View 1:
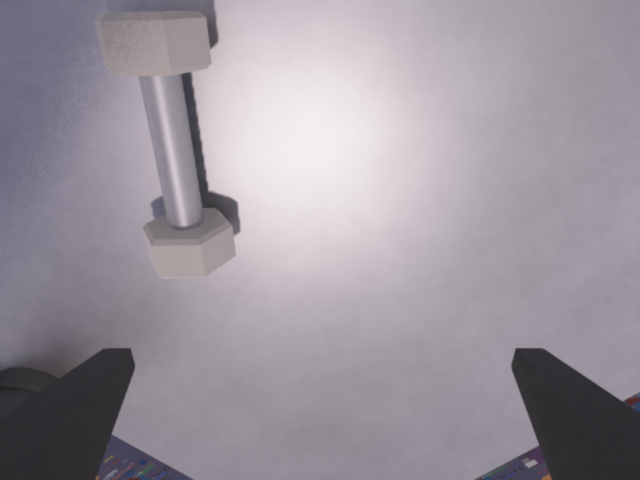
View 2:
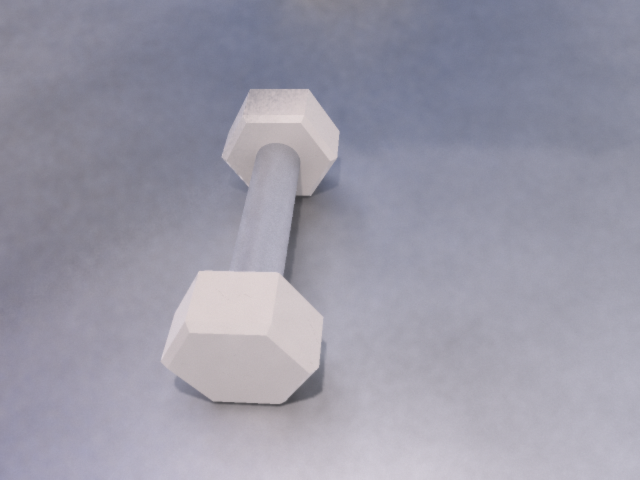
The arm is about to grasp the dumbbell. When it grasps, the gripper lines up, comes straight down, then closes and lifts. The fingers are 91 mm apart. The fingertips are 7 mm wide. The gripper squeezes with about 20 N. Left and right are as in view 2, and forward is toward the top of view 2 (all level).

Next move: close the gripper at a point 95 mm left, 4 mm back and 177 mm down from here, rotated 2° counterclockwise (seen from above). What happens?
The fingers miss it, and close on air.
